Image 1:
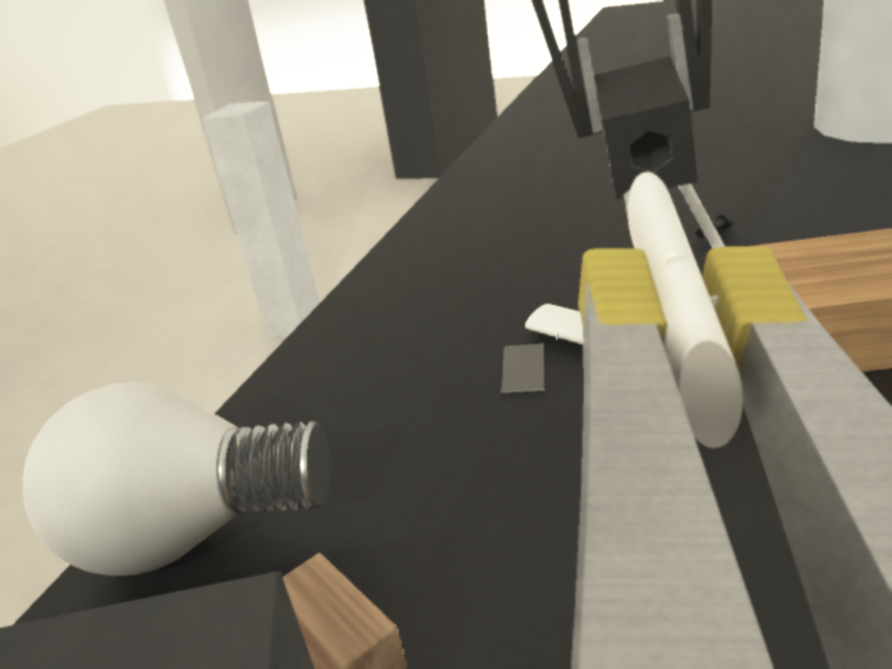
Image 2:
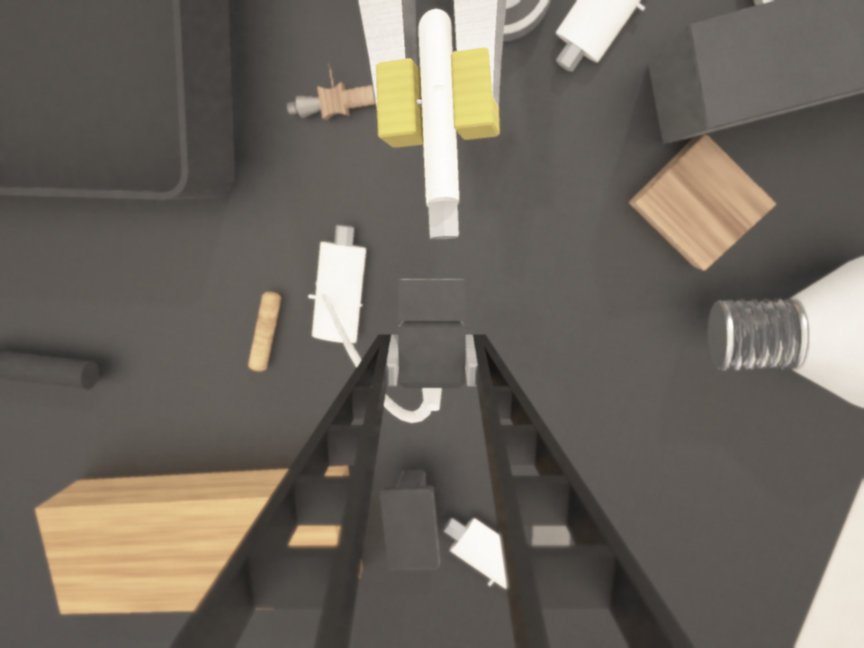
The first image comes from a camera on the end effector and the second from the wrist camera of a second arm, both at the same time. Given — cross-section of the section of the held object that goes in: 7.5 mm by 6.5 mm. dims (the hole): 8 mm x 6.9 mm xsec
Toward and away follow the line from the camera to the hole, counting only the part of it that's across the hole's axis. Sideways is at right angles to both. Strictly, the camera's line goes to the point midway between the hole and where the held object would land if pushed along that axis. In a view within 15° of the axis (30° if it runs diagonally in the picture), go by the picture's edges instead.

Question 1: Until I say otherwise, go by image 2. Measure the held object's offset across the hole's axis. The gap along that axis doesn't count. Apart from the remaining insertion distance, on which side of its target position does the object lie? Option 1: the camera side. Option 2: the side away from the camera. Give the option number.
2
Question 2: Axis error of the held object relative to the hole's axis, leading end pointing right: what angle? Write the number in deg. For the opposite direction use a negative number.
+3
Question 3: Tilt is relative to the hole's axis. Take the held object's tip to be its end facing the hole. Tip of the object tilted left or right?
Right
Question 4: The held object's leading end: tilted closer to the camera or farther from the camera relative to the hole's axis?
closer
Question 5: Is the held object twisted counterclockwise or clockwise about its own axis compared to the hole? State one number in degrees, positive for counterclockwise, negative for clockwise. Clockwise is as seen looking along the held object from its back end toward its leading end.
+1
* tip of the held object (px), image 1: (644, 198)
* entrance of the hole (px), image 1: (651, 151)
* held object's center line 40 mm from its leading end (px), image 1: (696, 353)
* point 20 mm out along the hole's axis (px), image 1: (667, 205)
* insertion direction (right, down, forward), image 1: [0.08, -0.61, 0.79]
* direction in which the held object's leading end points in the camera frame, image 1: [0.03, -0.64, 0.77]
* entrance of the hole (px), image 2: (431, 279)
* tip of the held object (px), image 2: (444, 237)
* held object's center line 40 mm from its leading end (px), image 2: (436, 64)
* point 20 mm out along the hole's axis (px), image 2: (431, 190)
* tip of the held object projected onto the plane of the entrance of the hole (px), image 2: (444, 279)
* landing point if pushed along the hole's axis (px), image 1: (637, 173)
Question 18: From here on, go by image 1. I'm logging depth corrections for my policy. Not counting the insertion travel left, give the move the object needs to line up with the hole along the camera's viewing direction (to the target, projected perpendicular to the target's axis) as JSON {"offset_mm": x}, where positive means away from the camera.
{"offset_mm": -3.3}
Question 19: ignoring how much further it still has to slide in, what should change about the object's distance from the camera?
make it closer
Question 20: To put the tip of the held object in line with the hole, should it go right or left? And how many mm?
right, 3.2 mm
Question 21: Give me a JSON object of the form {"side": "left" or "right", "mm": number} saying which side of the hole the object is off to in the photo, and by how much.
{"side": "left", "mm": 3.2}
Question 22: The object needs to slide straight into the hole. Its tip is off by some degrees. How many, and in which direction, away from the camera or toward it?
3 degrees, toward the camera.
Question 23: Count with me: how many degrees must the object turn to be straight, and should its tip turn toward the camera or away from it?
3 degrees, away from the camera.
